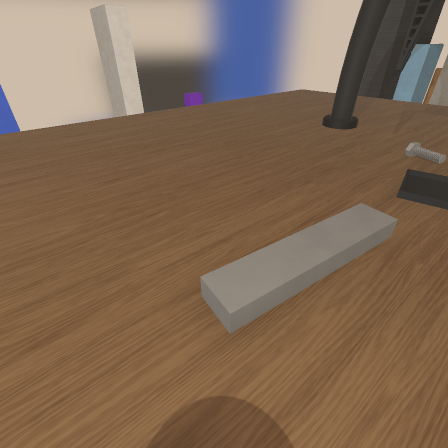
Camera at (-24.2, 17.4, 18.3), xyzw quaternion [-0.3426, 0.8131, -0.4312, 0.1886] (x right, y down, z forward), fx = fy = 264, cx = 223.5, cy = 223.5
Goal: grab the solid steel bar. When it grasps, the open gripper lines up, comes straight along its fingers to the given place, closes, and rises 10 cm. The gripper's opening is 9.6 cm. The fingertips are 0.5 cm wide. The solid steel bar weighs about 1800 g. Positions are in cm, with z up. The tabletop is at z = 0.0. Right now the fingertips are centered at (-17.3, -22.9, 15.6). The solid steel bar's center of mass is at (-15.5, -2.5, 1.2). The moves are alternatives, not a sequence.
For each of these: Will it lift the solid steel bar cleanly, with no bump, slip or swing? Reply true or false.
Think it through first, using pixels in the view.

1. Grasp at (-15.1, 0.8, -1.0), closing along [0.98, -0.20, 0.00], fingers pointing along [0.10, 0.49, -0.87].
Open fingertips: (253, 257) and (323, 320)
Their height above the table: -1.0 cm
Way in: a finger hits the table at (258, 246).
Answer: false

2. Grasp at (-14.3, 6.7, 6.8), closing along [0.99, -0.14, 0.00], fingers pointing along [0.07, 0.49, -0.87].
Open fingertips: (201, 216) and (289, 287)
Their height above the table: 6.8 cm
Way in: clear.
Between the pads: nothing. They close 8.5 cm to the side of it.
Answer: false
